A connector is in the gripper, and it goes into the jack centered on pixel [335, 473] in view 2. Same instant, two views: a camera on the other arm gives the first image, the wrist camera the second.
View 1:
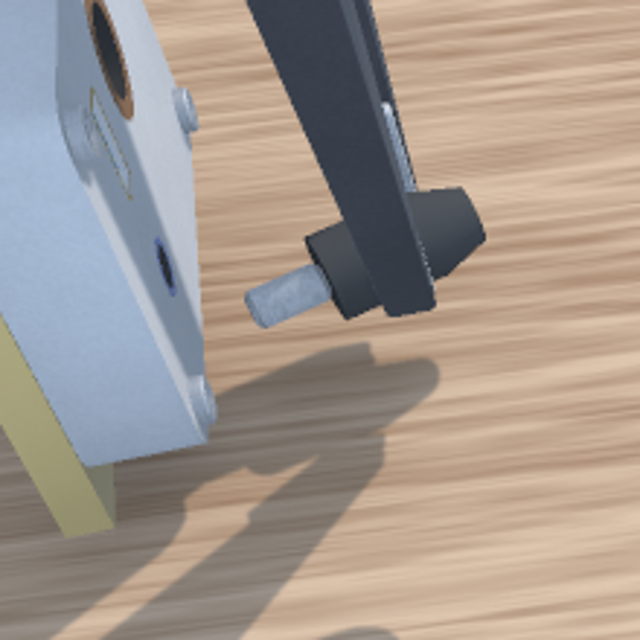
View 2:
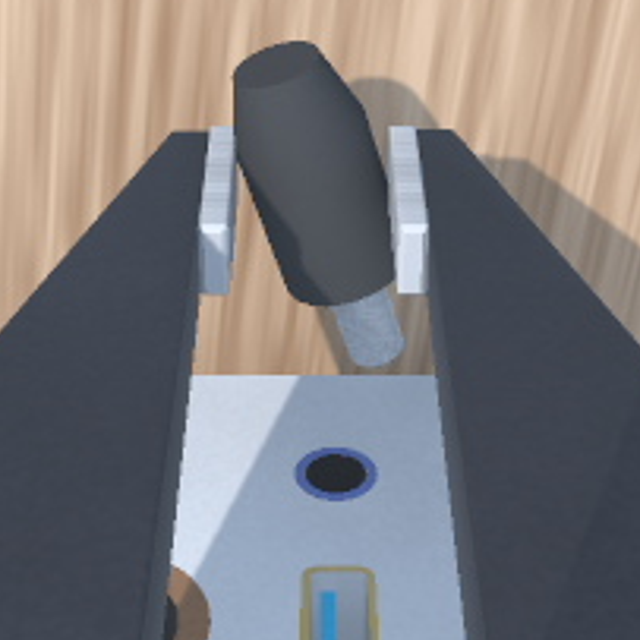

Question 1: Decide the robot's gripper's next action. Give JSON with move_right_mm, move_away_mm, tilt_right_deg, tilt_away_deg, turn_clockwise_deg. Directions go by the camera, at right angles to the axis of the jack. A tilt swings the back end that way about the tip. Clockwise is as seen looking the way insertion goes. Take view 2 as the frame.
{"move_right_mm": -4.0, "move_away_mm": -7.0, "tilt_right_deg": 17, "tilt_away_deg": 3, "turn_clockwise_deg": 0}
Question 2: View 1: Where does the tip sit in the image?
(250, 312)
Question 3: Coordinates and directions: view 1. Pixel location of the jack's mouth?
(165, 266)
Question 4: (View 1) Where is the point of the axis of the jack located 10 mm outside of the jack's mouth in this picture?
(240, 251)
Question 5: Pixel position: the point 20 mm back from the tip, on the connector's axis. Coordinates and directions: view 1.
(385, 252)
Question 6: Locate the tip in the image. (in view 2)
(379, 354)
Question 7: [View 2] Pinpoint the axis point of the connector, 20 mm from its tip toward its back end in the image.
(319, 187)
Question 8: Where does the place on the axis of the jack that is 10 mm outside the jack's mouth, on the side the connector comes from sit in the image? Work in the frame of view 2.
(336, 389)
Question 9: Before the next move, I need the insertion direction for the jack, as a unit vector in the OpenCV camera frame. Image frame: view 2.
[0.00, 0.89, 0.46]
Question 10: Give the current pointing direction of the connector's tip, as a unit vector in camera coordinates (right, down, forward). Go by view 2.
[0.29, 0.83, 0.48]
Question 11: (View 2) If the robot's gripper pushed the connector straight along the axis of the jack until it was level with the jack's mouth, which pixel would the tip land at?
(377, 429)
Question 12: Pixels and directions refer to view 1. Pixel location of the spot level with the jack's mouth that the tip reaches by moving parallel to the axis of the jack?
(183, 326)
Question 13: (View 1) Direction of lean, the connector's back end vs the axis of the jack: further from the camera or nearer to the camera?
Further
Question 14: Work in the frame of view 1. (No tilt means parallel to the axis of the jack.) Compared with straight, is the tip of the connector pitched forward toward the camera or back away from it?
The tip is pitched forward toward the camera.
